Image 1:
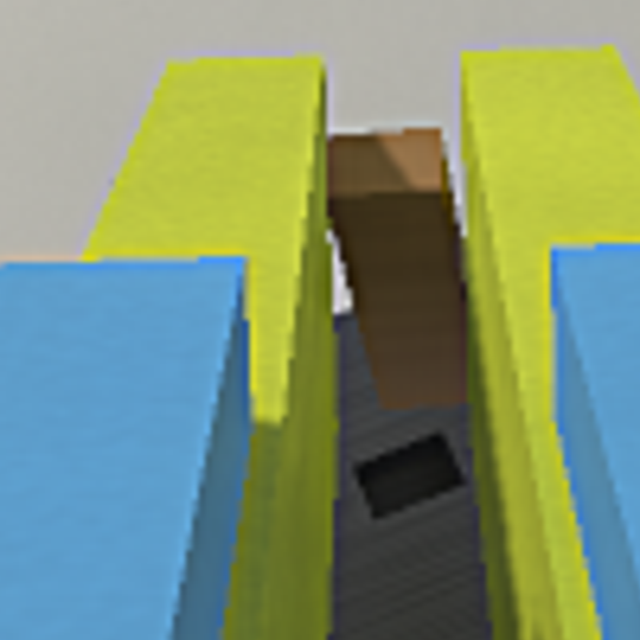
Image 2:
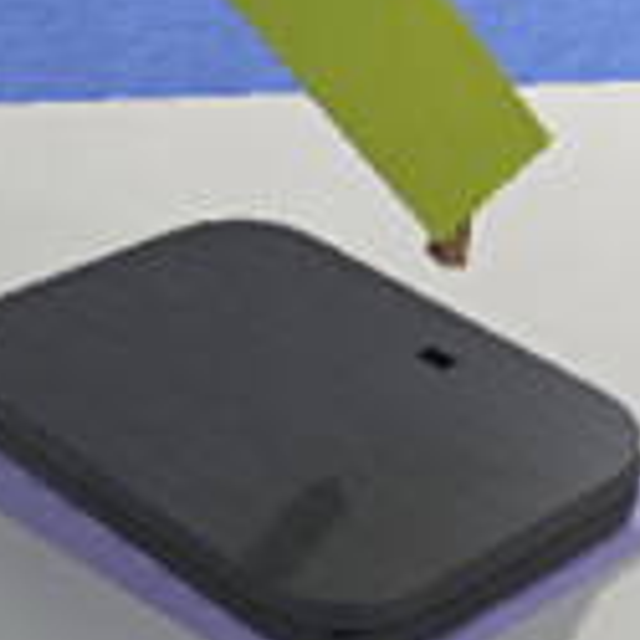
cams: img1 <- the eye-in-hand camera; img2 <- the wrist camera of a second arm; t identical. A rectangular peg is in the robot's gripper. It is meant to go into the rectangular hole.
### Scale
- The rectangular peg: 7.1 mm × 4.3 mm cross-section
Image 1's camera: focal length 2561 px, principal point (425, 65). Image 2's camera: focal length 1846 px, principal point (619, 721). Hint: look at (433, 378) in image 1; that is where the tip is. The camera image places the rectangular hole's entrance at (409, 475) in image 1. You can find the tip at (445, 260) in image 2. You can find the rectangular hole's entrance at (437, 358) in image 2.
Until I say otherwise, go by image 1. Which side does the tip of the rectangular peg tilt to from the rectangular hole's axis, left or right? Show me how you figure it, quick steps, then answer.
Tip at (433, 378)
20 mm back along its center line: (396, 222)
If it were straight, that would be at (433, 271)
The difference has a component of 36.5 px left
At about 16.45 px/mm, that's 36.5 / 16.45 = 2.2 mm
Its back end leans asin(2.2 / 20) = 6° that way, so its tip points right
=> Right
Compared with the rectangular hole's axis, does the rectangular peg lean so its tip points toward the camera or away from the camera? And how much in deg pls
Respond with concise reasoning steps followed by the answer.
If it were straight, the rectangular peg would be seen about 19° from end-on
It's seen about 29° from end-on
Its back end leans 29 - 19 = 10° away from the camera, so its tip points toward the camera
=> 10° toward
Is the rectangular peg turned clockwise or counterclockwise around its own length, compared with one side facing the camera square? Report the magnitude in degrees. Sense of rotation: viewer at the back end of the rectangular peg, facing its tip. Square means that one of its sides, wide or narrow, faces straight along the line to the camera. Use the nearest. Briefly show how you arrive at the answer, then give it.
Across its tip, its midline runs from (381, 382) to (485, 374)
Square to the camera, that would run from (382, 390) to (484, 365)
So it's rolled about 10° clockwise
=> 10° clockwise
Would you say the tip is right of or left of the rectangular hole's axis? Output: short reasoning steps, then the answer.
Tip at (433, 378), rectangular hole at (409, 475)
Gap along the axis ≈ 19.0 mm
Pushed straight in, it lands at (433, 460)
Its miss has a component of 24.4 px right
Scale that way ≈ 13.5 px/mm
Offset = 24.4 / 13.5 = 1.8 mm
=> Right
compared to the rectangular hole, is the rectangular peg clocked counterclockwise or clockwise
clockwise
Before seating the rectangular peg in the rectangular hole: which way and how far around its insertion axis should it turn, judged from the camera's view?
counterclockwise 21°
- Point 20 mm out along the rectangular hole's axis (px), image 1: (406, 389)
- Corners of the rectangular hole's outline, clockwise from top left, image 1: (351, 466), (442, 429), (466, 484), (374, 521)
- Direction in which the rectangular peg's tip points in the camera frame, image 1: [0.12, 0.57, 0.81]
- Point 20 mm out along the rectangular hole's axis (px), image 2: (435, 250)
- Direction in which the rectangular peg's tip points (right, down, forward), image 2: [-0.16, 0.84, 0.52]
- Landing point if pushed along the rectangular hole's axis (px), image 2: (447, 362)
